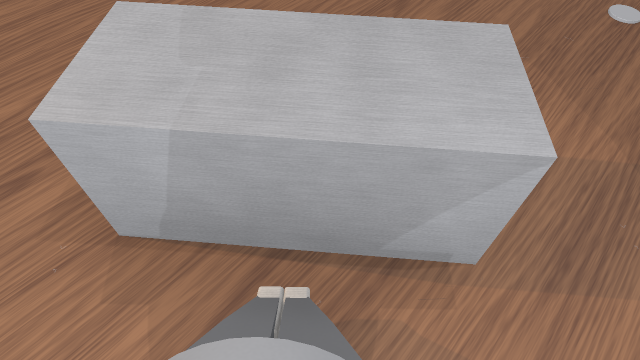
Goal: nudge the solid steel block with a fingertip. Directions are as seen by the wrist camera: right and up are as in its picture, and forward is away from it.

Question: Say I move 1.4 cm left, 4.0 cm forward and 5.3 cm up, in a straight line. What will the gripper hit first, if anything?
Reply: The solid steel block
